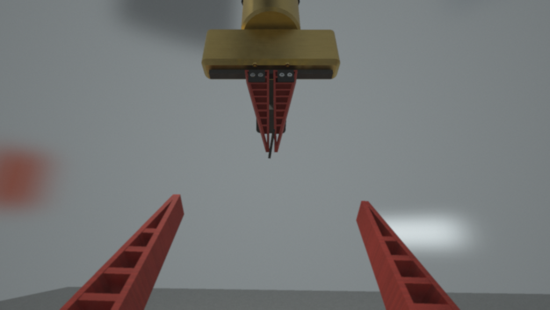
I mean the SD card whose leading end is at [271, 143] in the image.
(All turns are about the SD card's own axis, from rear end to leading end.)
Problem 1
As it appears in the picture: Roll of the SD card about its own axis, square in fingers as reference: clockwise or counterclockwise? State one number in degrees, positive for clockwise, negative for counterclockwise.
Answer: +9
